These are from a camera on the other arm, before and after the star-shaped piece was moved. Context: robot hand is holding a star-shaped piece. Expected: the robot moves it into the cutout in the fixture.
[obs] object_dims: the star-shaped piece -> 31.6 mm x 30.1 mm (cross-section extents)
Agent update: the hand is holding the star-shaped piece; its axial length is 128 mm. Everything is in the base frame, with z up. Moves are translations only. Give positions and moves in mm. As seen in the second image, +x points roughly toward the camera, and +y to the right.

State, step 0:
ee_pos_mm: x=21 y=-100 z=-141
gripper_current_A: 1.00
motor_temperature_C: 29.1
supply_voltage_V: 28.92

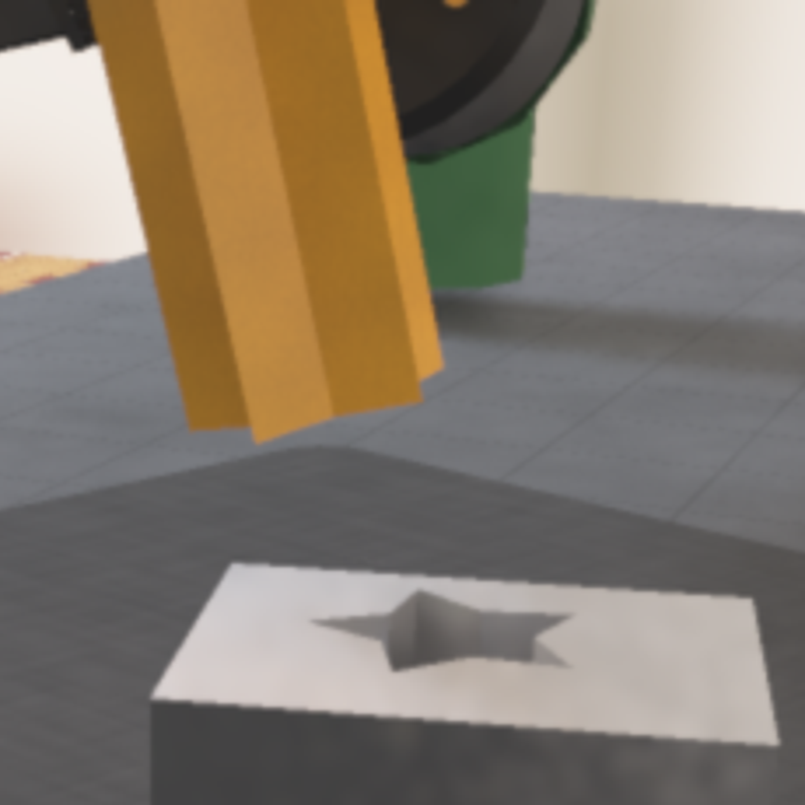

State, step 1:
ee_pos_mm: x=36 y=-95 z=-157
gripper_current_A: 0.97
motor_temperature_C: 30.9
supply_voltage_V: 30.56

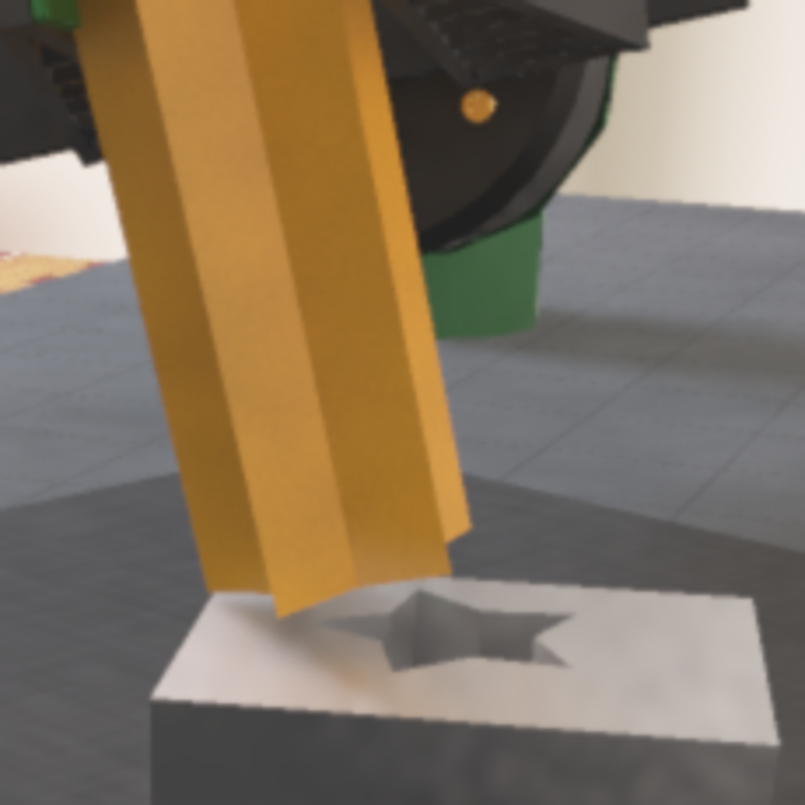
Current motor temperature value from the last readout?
30.9 C
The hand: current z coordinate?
-157 mm
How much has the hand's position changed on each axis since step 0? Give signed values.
x=15 y=5 z=-16
